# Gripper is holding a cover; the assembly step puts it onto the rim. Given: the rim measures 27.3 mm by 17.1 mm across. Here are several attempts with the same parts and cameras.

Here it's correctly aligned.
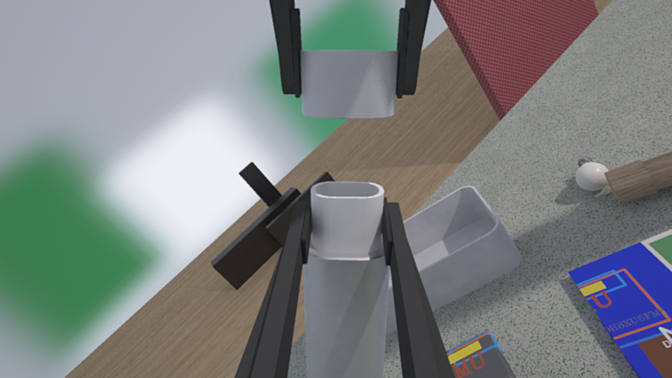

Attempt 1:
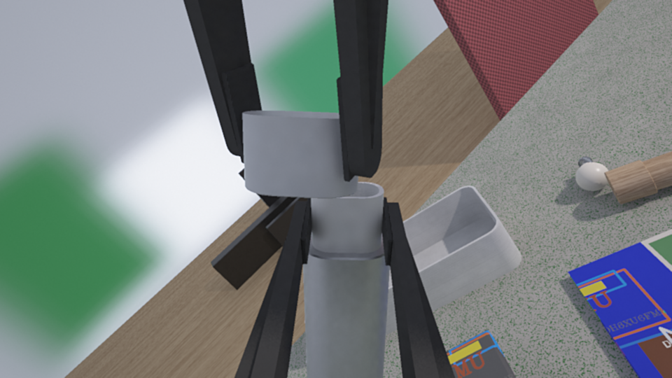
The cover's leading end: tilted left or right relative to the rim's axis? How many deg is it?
Left, 2°
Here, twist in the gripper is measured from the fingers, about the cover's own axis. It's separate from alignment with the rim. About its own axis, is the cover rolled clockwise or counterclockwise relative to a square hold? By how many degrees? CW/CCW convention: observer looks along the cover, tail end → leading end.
Counterclockwise, 23°
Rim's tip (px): (347, 189)

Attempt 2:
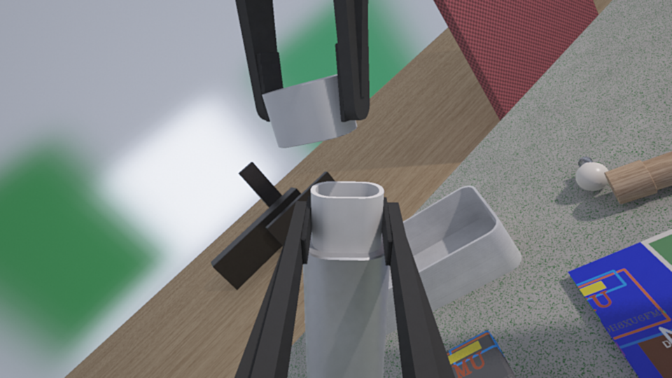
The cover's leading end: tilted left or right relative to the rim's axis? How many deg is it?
Right, 14°
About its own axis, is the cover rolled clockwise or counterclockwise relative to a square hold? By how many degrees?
Counterclockwise, 14°
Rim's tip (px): (347, 189)

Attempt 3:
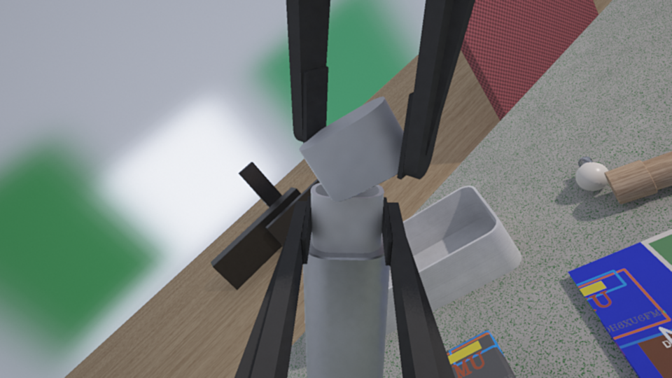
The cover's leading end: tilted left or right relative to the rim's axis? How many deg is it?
Right, 32°
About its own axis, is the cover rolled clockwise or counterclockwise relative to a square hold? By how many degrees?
Counterclockwise, 32°
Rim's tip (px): (347, 189)

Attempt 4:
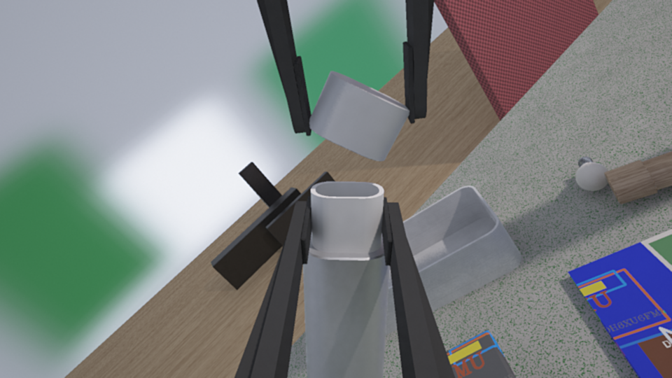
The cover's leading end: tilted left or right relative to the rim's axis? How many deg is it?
Left, 25°
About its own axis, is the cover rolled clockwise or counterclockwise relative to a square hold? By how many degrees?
0°
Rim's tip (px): (347, 189)

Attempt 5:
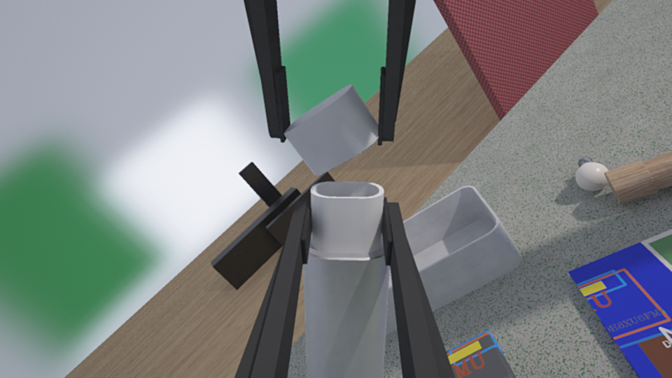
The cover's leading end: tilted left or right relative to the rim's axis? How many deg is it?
Right, 34°
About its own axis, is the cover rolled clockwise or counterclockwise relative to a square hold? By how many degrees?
Clockwise, 8°
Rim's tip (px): (347, 189)

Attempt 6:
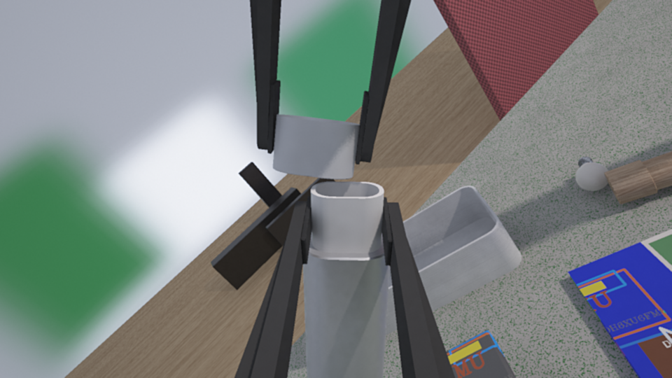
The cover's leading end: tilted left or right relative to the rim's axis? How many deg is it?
Left, 7°
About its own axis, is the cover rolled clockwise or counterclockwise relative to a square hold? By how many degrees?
0°
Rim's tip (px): (347, 189)

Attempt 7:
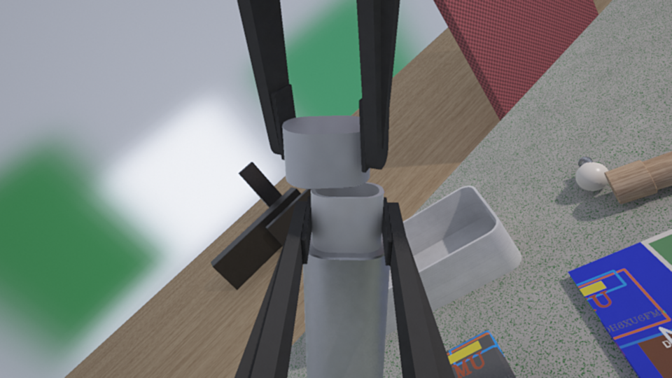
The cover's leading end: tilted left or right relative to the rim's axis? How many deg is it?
0°
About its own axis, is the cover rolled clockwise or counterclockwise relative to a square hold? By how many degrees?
Counterclockwise, 31°
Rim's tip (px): (347, 189)
